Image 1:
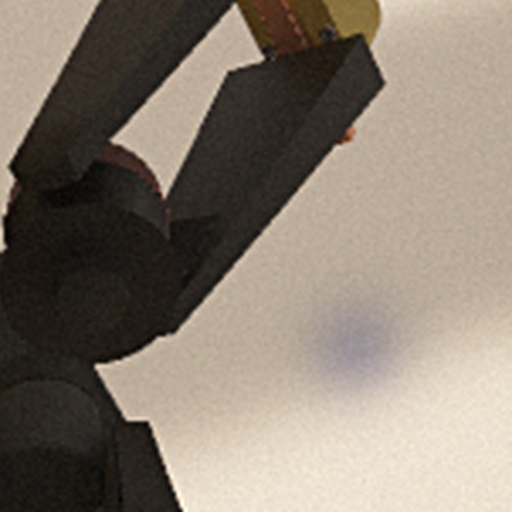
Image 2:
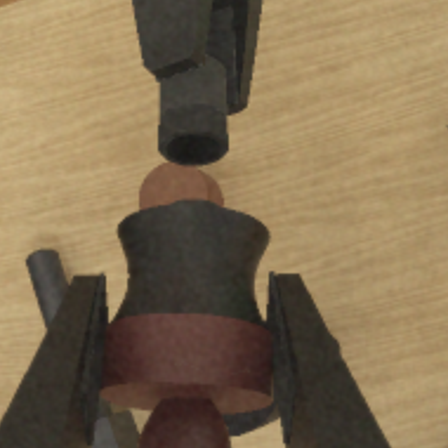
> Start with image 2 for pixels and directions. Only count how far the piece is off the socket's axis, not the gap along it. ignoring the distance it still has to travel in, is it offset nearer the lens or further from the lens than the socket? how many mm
nearer the lens, 9 mm
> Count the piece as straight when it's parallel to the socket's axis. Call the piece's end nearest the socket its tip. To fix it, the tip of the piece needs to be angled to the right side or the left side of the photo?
It needs to be angled to the left side.
